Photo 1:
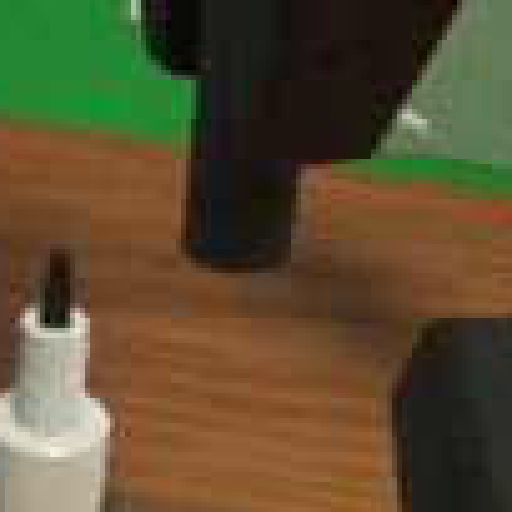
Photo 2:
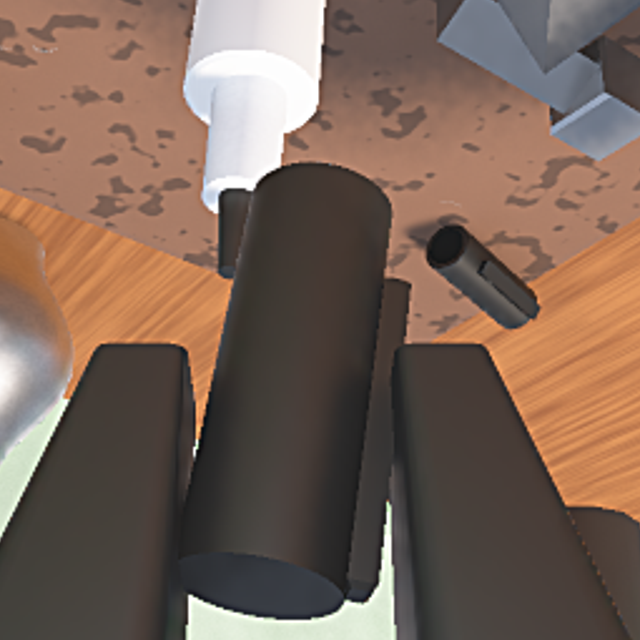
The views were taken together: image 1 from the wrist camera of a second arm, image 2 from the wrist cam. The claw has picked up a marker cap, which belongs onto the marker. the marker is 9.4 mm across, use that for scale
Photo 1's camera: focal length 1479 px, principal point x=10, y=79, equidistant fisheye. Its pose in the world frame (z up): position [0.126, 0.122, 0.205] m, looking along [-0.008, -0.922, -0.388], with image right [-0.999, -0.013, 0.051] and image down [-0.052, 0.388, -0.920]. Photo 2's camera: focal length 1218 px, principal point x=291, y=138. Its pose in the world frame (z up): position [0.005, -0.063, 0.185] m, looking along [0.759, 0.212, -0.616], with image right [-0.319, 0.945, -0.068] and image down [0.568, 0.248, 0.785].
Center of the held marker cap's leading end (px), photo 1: x=234, y=251
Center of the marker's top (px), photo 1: x=60, y=254
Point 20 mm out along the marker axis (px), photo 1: x=71, y=108
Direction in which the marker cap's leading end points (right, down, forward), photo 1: [-0.05, 0.95, 0.31]
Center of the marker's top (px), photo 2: x=230, y=273
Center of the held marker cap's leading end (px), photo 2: x=322, y=204
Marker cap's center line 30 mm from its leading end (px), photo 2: x=271, y=503
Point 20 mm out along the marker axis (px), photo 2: x=210, y=444
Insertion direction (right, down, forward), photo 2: [0.07, -0.79, 0.62]
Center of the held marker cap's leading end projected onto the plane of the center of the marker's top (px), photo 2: x=323, y=176
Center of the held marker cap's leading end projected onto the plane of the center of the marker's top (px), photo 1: x=231, y=275

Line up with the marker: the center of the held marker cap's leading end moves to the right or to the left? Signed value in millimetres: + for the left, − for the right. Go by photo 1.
21.3

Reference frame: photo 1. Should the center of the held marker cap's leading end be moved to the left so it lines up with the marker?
Yes

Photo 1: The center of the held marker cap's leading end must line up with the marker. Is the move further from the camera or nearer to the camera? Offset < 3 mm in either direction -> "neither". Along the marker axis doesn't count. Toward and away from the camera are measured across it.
neither

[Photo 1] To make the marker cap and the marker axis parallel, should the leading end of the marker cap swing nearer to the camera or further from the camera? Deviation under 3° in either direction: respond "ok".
Further

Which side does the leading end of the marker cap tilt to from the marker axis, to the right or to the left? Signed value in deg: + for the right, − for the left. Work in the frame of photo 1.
1
